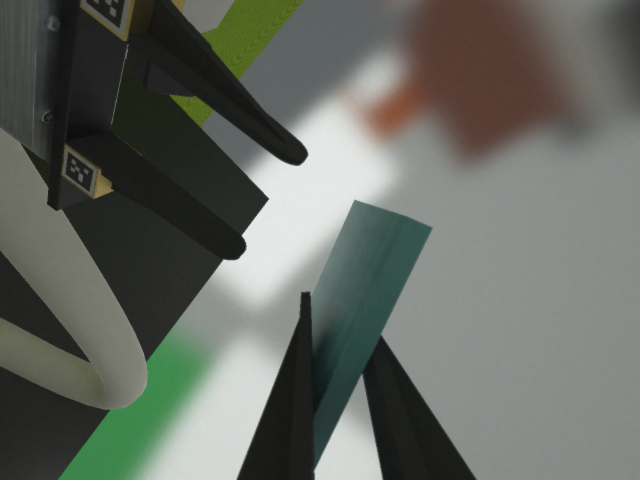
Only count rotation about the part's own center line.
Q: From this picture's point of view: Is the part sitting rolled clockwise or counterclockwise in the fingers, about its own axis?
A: clockwise

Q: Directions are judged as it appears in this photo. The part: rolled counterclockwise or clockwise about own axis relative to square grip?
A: clockwise

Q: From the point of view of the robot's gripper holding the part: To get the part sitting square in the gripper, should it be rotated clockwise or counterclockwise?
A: counterclockwise
